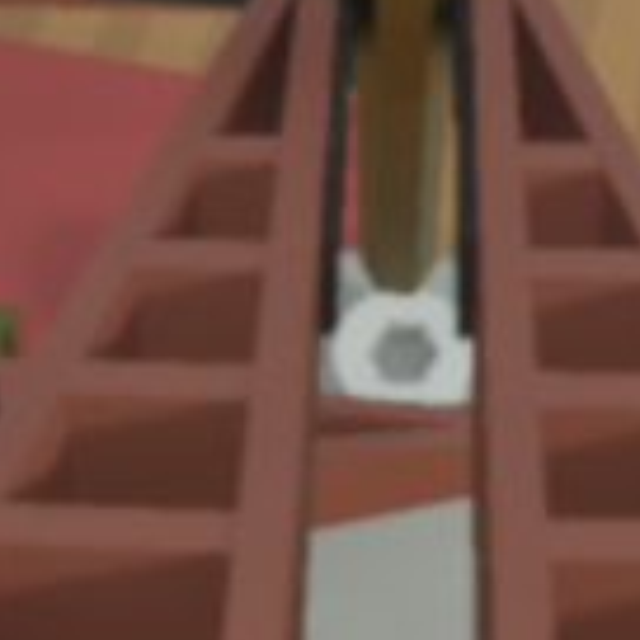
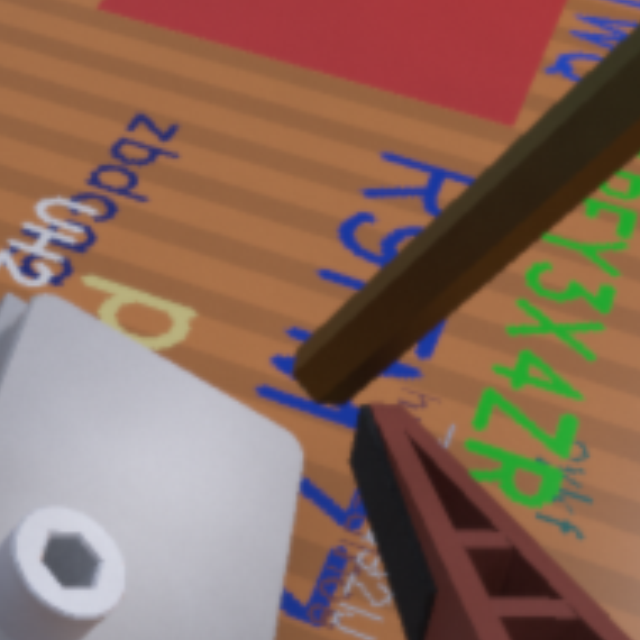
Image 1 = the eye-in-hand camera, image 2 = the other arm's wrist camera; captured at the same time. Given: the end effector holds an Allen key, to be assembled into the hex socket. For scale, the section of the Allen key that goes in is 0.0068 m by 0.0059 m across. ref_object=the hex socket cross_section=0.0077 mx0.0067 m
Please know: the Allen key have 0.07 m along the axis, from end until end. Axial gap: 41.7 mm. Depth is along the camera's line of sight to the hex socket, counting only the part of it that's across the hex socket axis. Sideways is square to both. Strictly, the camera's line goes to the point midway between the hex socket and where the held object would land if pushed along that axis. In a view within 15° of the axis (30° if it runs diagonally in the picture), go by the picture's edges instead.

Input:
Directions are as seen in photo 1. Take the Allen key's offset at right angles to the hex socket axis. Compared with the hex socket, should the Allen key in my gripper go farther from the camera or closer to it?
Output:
It should go farther from the camera.
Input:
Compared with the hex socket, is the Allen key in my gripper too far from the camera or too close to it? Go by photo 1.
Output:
It's too close to the camera.
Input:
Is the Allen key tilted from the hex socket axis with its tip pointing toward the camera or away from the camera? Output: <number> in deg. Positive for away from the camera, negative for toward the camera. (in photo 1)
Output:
1.0
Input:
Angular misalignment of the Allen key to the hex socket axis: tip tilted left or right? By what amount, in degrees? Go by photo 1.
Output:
2.0 degrees right
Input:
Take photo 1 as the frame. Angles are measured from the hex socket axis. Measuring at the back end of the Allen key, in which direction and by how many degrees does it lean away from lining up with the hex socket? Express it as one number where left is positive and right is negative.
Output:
+2.0°
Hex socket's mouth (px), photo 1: [402, 351]
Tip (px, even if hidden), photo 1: [397, 264]
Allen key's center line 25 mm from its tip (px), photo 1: [400, 165]
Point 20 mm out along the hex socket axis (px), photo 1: [411, 295]
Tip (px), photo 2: [317, 380]
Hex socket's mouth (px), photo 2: [71, 560]
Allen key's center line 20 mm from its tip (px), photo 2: [470, 242]
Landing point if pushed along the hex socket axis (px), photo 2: [98, 590]
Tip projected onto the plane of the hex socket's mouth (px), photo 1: [380, 388]
